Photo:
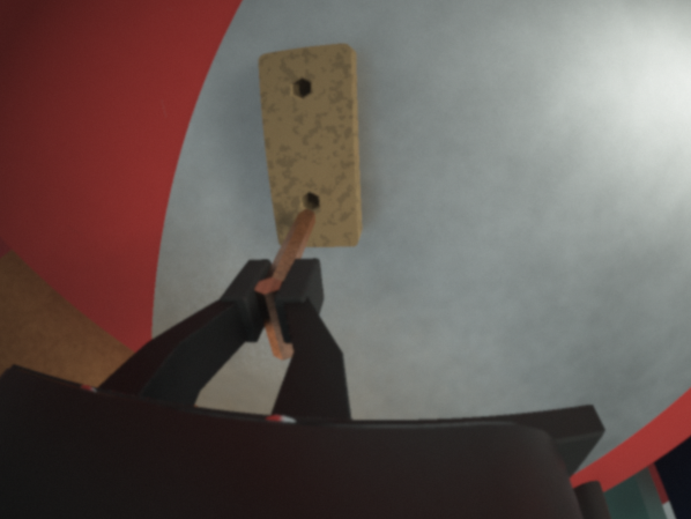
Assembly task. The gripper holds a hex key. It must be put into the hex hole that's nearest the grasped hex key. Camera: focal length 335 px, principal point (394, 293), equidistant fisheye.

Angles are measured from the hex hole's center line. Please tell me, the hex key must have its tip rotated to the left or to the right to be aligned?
To the right.

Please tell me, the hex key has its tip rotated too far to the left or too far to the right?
Too far to the left.

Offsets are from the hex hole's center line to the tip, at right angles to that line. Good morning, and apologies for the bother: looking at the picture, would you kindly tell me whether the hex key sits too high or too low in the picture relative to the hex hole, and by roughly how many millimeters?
Too low, by 4.2 mm

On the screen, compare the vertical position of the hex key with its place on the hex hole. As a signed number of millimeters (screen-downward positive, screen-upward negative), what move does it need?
-4.2 mm

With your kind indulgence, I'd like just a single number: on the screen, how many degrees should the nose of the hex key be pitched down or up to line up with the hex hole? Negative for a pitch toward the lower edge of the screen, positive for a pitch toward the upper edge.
-2°
